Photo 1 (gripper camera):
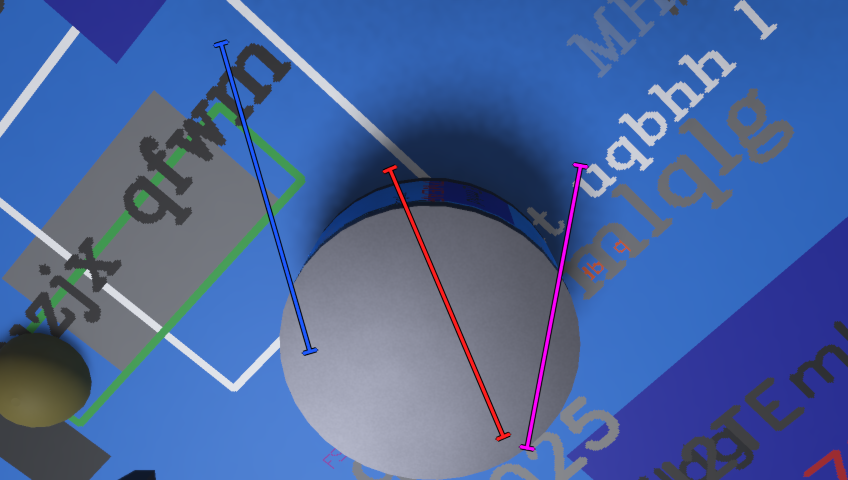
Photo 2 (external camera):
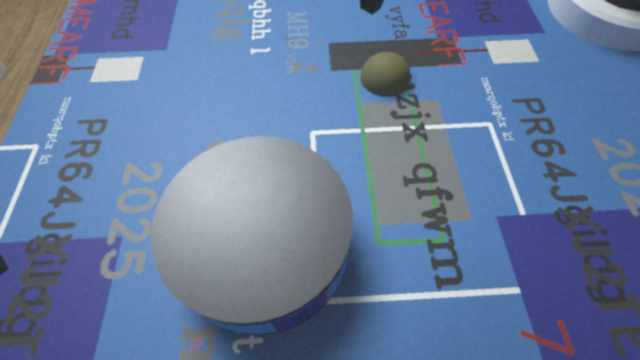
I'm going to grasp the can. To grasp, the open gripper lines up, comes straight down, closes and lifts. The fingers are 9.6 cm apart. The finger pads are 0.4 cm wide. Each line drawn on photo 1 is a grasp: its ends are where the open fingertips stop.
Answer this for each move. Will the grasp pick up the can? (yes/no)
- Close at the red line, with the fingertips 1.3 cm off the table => yes
